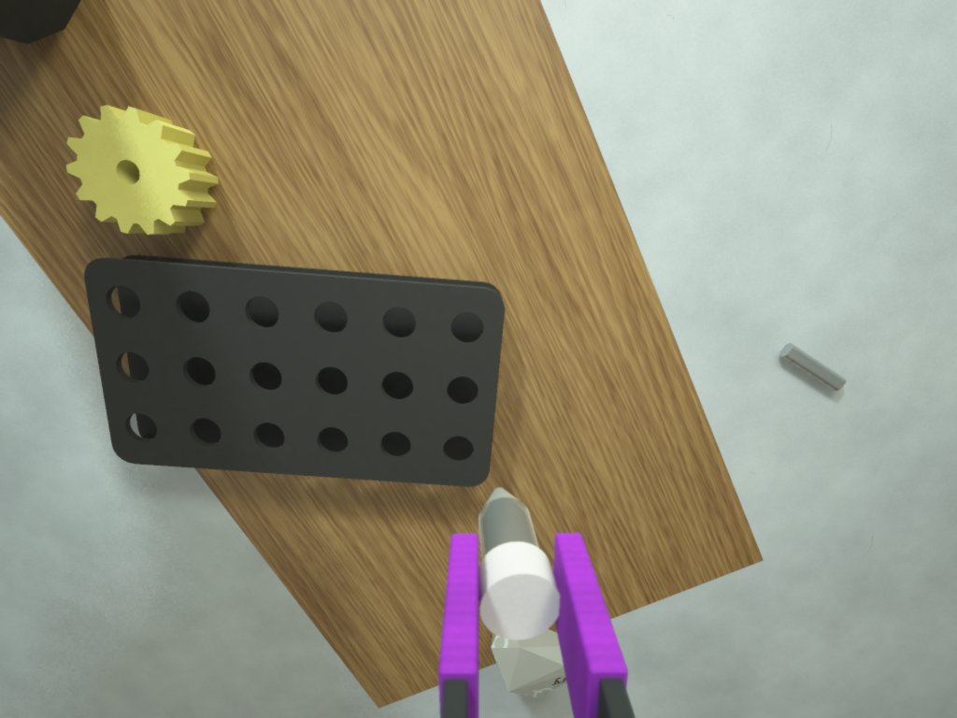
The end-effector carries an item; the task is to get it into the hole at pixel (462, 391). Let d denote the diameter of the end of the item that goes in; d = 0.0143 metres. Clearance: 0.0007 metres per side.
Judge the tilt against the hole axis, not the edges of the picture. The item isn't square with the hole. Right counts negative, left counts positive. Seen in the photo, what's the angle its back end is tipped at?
-4°
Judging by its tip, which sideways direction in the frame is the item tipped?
Left
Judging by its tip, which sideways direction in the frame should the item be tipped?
Right
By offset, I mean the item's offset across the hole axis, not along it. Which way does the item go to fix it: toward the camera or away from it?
Away from the camera, 2 mm.
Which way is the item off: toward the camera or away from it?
Toward the camera, 2 mm.
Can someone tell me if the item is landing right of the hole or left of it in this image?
It's landing right of it.
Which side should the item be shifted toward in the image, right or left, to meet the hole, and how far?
Left, 14 mm
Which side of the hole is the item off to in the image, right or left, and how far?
Right, 14 mm
